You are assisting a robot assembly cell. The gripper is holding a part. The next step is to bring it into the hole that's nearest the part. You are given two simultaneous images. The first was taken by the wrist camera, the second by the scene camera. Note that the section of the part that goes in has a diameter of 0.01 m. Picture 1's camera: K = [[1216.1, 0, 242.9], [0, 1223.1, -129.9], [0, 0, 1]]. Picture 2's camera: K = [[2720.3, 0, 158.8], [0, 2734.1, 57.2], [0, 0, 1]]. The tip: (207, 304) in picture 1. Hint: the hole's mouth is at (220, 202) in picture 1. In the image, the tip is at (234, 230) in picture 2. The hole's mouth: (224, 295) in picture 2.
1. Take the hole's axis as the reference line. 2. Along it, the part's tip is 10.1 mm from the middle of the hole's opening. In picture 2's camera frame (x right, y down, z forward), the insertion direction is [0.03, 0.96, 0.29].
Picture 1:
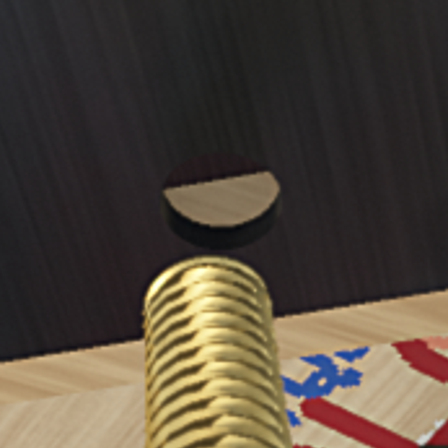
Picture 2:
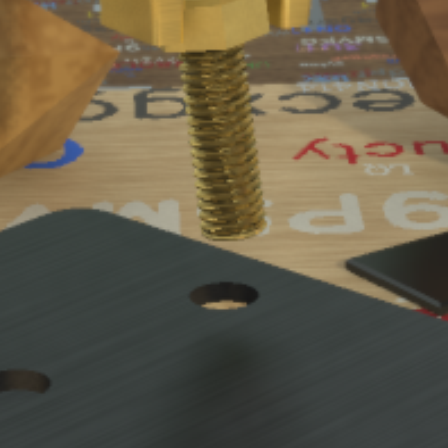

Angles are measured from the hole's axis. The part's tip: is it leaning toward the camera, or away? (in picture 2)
toward
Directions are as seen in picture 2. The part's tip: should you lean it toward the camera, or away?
away
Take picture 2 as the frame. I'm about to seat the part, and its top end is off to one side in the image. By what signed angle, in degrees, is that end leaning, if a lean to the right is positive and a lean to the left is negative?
-6°
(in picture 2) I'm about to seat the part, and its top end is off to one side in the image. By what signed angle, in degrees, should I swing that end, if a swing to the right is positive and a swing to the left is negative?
6°
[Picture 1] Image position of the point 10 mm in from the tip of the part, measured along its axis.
(214, 403)
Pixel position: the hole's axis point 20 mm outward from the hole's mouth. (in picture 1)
(216, 394)
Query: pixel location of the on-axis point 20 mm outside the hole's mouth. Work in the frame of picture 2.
(220, 166)
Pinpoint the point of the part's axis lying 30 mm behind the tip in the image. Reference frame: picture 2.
(208, 33)
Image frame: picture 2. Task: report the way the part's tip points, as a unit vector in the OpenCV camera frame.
[0.13, 0.96, 0.26]
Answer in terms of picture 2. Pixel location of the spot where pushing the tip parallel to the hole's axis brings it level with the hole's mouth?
(235, 294)
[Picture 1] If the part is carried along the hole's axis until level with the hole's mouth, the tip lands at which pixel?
(210, 215)
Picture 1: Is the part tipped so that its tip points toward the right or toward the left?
Its tip points toward the left.
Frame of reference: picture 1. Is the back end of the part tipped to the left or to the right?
right
